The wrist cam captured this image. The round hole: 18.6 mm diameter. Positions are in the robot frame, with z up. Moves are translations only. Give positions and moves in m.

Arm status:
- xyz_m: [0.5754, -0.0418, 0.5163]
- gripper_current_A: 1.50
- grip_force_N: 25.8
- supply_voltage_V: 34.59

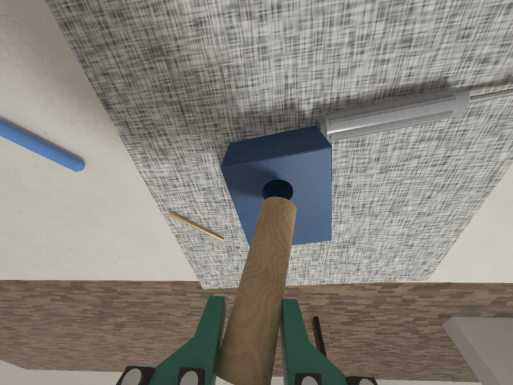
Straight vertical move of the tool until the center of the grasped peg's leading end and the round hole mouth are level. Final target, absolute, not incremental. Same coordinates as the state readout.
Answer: [0.5754, -0.0418, 0.5024]

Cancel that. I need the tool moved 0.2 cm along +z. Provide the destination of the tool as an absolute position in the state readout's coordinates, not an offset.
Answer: [0.5754, -0.0418, 0.5183]
